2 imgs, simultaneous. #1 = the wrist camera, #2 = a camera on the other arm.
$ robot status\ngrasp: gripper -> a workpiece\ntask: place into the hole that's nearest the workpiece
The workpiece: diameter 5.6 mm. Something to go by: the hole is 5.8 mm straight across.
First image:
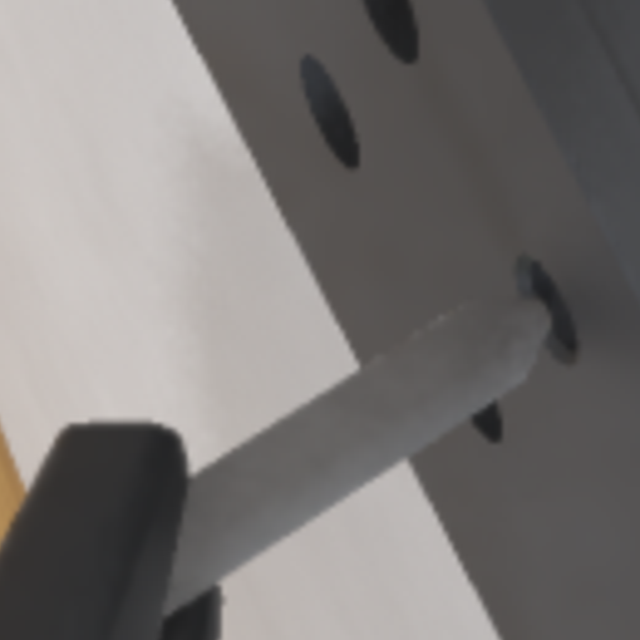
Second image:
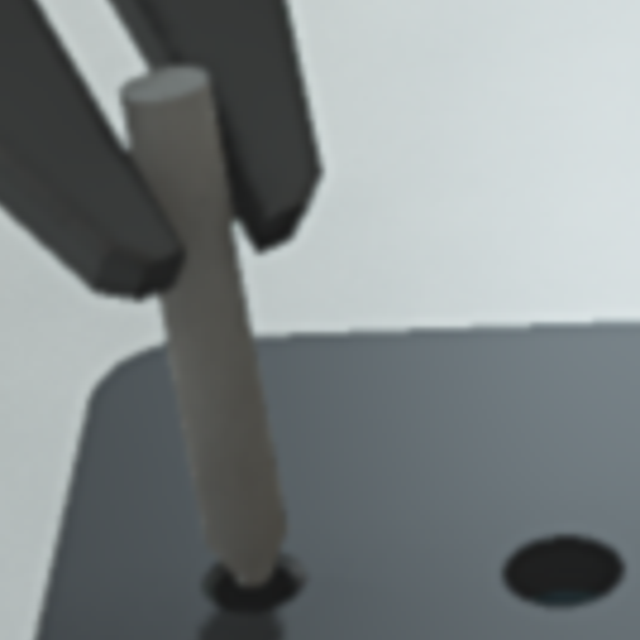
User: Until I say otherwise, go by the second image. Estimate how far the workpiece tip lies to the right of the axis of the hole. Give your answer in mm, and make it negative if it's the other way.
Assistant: 0
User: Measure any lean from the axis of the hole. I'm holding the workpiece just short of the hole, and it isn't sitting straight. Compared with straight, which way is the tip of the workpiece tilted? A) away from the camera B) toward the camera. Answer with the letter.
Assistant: B
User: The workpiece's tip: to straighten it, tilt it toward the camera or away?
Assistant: Away, by 8°.
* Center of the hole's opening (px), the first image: (546, 310)
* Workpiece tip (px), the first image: (541, 311)
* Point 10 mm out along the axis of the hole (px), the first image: (393, 382)
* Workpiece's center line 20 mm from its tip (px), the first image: (255, 496)
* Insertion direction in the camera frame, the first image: [0.83, -0.41, 0.37]
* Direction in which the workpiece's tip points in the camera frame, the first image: [0.74, -0.51, 0.44]
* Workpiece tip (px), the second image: (254, 578)
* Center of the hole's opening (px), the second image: (254, 581)
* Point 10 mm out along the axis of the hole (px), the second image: (238, 455)
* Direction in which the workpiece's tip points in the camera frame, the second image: [0.14, 0.87, 0.47]
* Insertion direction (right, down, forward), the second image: [0.08, 0.80, 0.59]
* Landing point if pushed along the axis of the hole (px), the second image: (255, 581)
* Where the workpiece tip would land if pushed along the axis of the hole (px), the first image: (545, 309)
